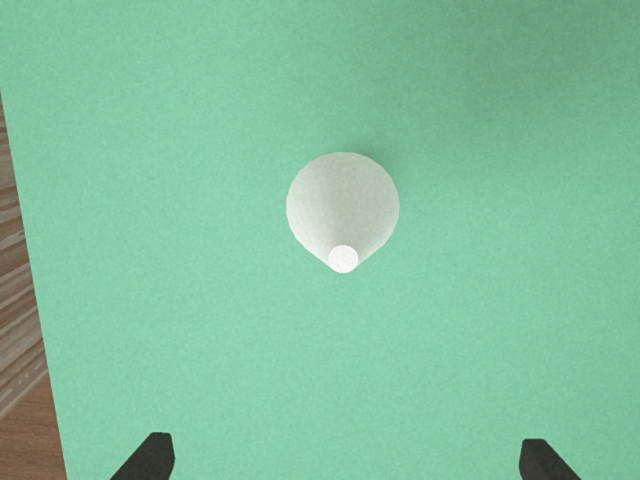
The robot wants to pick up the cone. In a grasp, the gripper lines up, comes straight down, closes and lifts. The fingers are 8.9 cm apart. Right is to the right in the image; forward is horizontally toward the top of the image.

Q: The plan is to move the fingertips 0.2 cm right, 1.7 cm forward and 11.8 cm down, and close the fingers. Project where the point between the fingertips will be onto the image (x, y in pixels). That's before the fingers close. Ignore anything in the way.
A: (346, 238)

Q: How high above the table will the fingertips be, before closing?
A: 5.1 cm

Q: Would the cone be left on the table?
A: No
